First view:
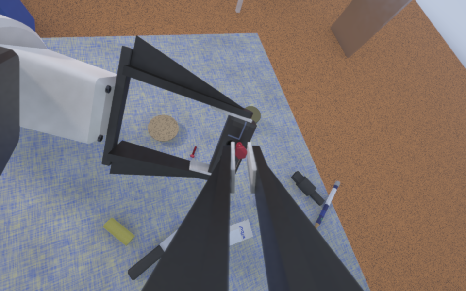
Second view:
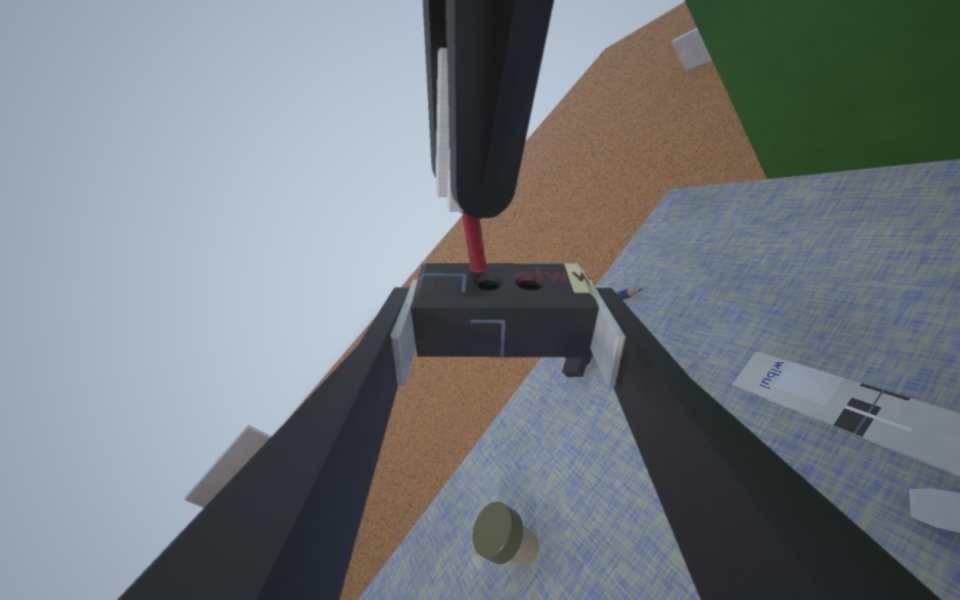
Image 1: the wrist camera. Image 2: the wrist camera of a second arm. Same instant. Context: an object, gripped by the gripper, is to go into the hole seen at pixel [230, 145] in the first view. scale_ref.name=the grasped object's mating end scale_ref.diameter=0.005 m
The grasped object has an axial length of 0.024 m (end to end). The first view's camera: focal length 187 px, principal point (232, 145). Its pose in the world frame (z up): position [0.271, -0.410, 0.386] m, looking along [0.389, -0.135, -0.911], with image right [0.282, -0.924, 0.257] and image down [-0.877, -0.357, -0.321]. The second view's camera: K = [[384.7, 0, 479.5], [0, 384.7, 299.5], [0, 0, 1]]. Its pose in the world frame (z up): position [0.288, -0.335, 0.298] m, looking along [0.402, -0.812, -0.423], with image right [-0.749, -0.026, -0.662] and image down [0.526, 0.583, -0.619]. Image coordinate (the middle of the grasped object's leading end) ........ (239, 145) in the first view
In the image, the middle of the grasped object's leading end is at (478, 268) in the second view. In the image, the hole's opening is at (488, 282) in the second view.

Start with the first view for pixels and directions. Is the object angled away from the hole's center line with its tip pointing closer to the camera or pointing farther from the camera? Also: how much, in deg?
Farther, 7°

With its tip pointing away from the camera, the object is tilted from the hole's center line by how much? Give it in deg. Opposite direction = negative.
7
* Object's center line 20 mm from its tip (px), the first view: (240, 151)
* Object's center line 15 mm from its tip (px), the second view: (472, 222)
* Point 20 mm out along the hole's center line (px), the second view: (489, 217)
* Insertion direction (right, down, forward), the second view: [0.00, 0.81, 0.58]
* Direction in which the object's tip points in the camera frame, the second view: [0.12, 0.79, 0.61]
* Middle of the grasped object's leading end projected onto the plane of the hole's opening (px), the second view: (478, 271)
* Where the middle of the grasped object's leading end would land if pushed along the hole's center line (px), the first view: (239, 144)

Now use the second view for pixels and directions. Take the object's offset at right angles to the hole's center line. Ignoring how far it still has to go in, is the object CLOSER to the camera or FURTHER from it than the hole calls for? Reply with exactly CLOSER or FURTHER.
FURTHER

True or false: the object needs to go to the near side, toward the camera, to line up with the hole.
True
